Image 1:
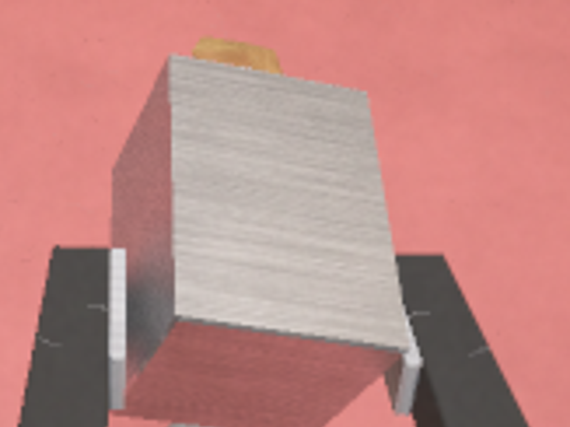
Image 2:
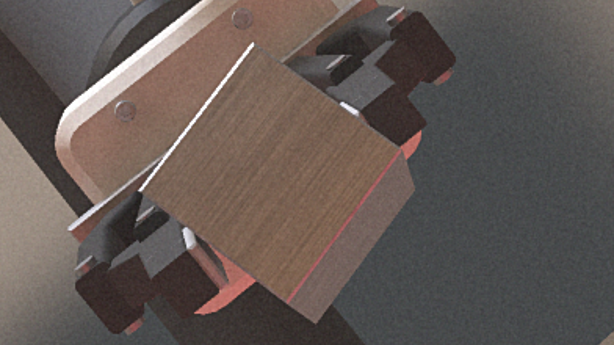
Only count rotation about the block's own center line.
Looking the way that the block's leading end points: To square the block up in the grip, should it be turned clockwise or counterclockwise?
Counterclockwise
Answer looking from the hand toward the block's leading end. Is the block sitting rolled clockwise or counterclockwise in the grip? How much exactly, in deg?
Clockwise, 15 deg
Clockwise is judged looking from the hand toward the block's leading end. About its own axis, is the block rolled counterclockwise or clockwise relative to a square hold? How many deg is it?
Clockwise, 15 deg
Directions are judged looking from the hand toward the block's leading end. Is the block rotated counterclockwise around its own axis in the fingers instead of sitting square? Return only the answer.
No
